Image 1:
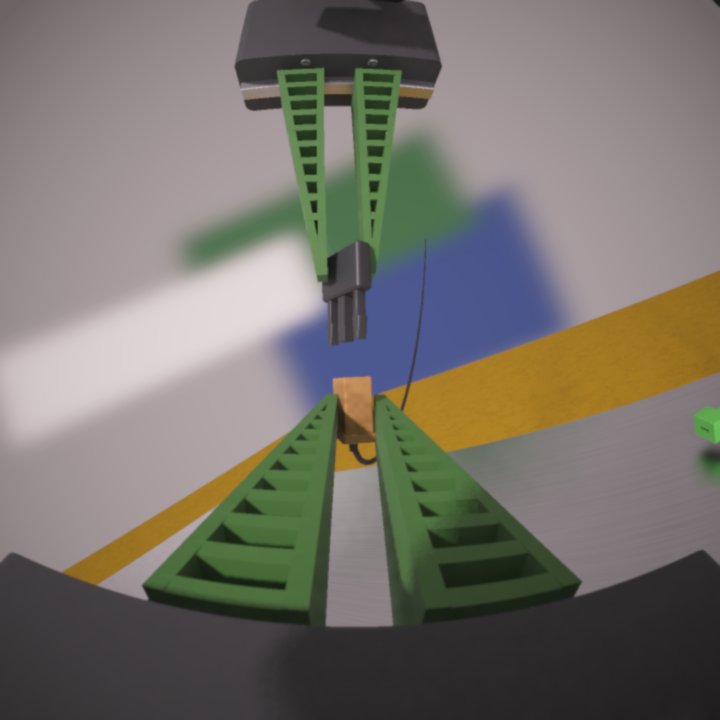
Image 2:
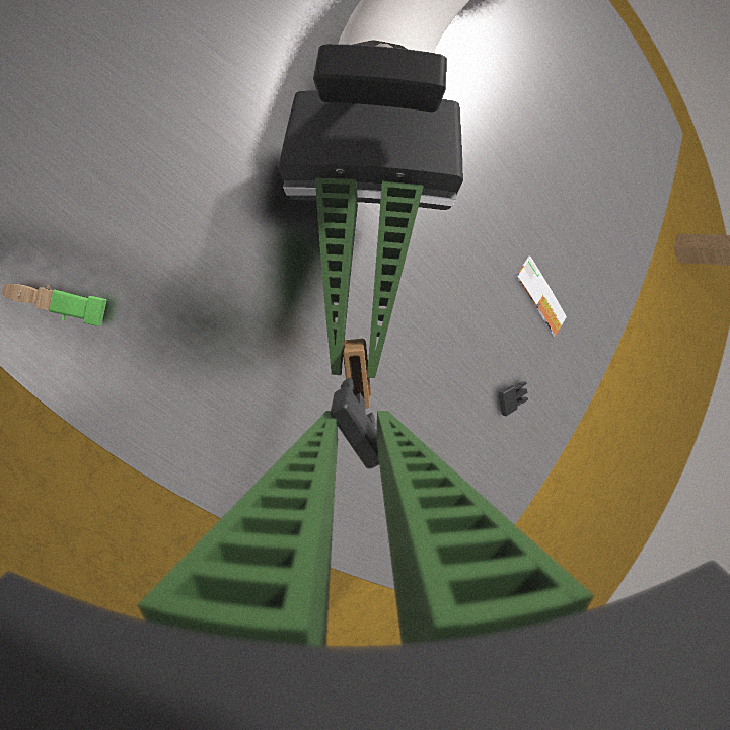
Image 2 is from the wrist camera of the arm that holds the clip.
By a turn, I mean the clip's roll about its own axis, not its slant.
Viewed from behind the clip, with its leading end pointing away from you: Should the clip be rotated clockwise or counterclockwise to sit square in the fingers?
Clockwise
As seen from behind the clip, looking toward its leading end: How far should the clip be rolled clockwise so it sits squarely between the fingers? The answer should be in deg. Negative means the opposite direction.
31
